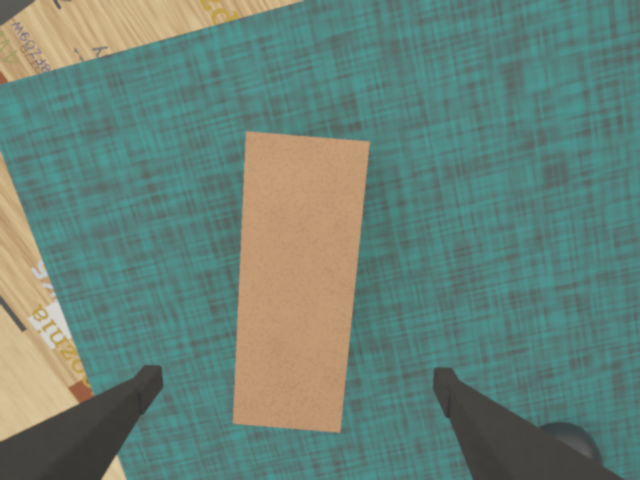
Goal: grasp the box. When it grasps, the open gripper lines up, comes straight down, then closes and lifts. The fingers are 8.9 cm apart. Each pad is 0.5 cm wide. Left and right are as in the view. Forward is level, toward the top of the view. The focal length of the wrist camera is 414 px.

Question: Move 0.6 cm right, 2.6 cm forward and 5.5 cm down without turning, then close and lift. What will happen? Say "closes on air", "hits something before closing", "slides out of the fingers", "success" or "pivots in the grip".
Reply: success

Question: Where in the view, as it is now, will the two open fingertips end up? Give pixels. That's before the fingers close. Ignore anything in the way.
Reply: (219, 259) and (419, 260)

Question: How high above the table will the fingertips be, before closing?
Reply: 2.3 cm

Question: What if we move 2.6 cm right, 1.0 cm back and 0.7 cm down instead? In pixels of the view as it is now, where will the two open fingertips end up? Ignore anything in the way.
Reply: (245, 393) and (500, 395)

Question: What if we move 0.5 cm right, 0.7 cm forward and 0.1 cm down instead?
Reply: (176, 356) and (447, 358)

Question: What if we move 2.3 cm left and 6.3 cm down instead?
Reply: (166, 307) and (351, 308)

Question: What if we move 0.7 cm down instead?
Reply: (171, 365) and (427, 367)
